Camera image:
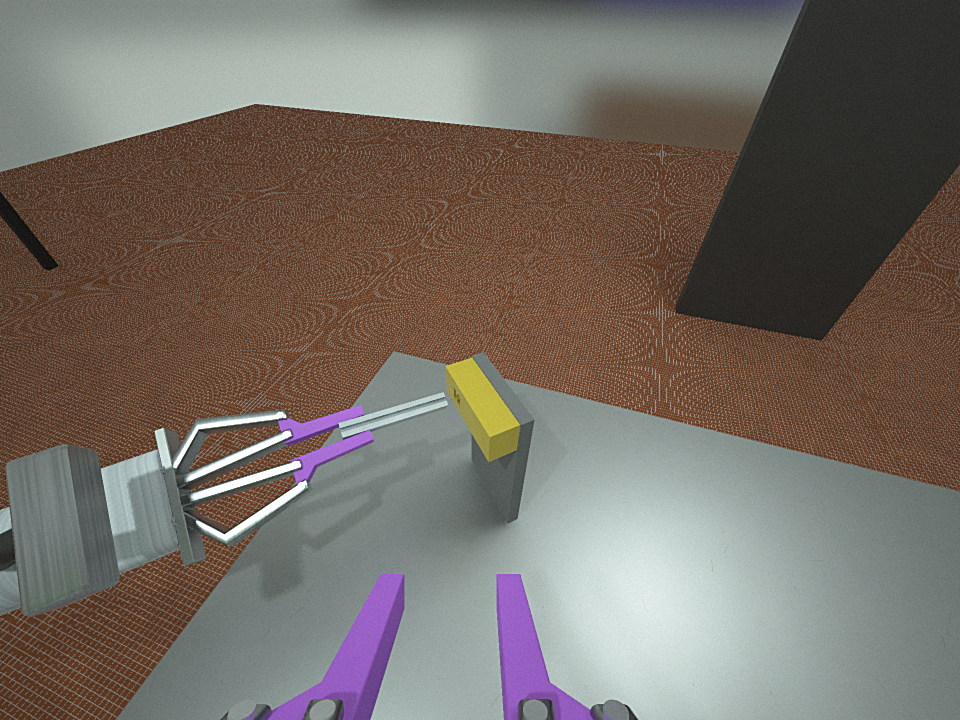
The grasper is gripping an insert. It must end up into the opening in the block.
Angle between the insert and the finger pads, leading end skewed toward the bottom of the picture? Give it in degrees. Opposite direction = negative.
3
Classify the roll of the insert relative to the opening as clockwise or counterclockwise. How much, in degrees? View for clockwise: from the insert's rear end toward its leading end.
Unclear from this view: somewhere between 46° clockwise and 12° clockwise. I'd look again from closer, or from another side.
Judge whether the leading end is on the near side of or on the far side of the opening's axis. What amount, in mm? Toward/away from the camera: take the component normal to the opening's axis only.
Hard to tell from this view: somewhere between 5.0 mm to the near side and 8.0 mm to the far side. I'd look again from closer, or from another side.
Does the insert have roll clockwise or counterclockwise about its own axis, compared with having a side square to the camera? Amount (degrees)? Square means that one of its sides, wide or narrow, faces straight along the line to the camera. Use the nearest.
Unclear from this view: probably between 10° clockwise and 25° counterclockwise. A closer look or another angle would help.
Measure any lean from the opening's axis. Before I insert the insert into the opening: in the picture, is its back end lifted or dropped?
Lifted
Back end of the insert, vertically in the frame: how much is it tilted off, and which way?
3°, up
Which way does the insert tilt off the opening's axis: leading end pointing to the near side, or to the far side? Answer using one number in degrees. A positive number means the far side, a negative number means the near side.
3
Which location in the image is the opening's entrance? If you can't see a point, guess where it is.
(456, 396)
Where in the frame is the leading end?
(444, 400)
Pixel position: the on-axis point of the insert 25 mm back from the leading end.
(415, 409)
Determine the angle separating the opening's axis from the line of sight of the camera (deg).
75
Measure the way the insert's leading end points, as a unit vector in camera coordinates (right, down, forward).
[0.89, -0.24, 0.38]
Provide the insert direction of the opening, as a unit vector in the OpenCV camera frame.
[0.89, -0.29, 0.34]
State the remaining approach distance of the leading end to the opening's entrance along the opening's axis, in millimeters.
9.8 mm
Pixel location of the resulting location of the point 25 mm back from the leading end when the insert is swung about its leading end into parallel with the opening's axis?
(415, 410)
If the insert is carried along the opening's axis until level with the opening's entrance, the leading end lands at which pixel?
(455, 396)
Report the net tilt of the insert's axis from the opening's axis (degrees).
4
